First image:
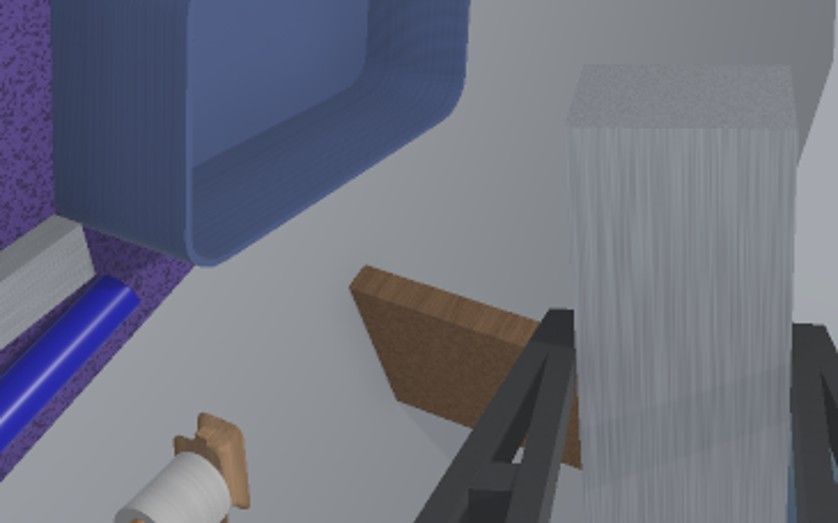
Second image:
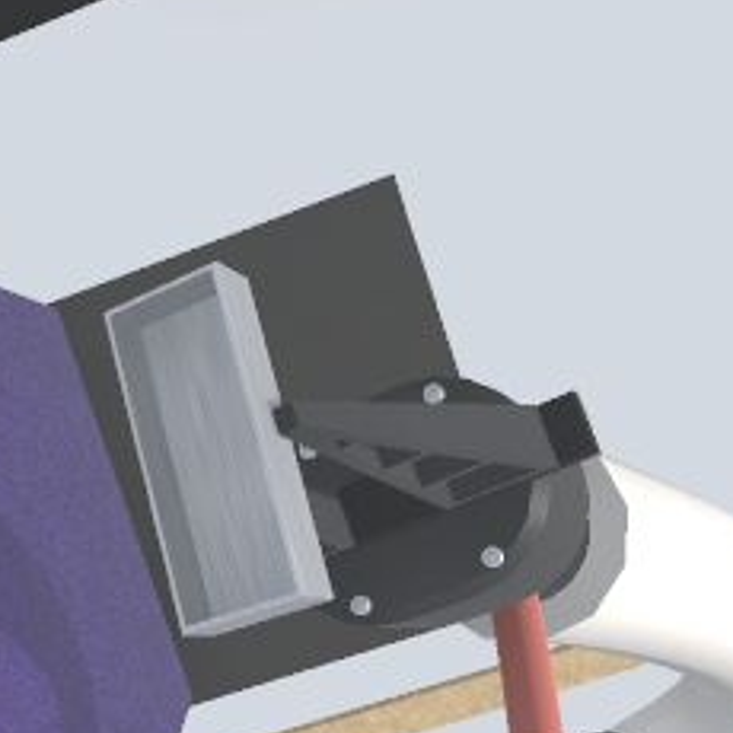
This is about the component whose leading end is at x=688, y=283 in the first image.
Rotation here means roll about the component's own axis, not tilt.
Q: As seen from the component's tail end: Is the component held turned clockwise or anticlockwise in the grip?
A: anticlockwise
